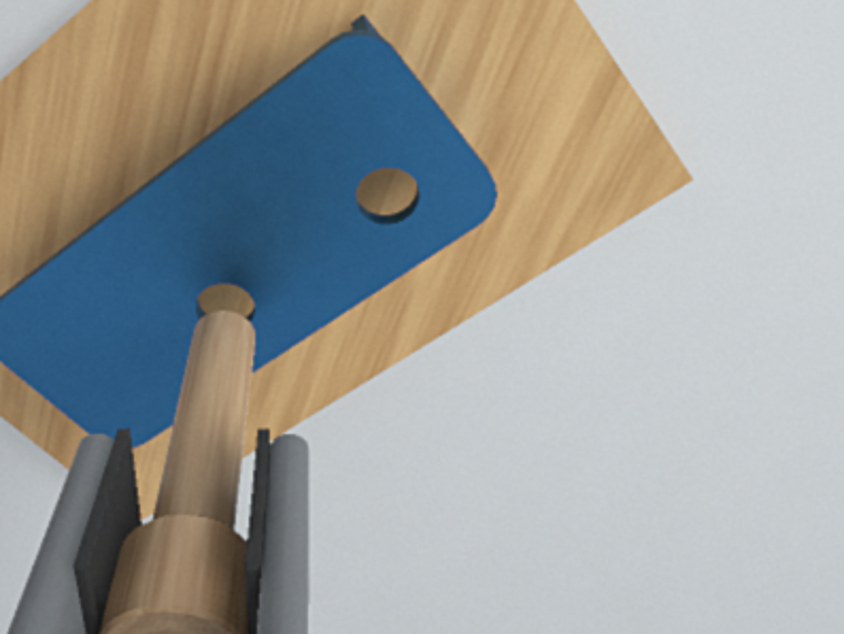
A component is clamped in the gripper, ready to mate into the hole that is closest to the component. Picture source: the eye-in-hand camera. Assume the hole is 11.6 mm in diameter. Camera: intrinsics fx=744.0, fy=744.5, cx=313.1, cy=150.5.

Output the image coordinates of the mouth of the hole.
[225, 308]
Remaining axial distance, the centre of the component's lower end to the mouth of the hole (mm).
8.0 mm
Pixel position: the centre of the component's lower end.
[224, 335]
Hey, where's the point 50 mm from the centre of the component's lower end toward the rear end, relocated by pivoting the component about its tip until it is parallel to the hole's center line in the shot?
[180, 592]
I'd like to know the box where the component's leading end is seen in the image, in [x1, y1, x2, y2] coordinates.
[193, 311, 255, 359]
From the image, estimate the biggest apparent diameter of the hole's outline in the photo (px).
60 px
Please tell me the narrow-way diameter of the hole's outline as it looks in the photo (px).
49 px
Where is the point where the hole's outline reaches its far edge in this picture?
[220, 332]
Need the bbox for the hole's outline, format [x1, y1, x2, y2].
[195, 283, 254, 332]
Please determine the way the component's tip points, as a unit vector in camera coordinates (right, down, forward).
[0.00, -0.44, 0.90]
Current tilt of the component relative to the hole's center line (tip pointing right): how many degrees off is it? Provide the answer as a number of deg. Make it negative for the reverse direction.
0
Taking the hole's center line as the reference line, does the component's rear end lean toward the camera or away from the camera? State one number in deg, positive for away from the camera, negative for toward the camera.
2
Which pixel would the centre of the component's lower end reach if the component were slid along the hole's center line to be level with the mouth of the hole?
[229, 309]
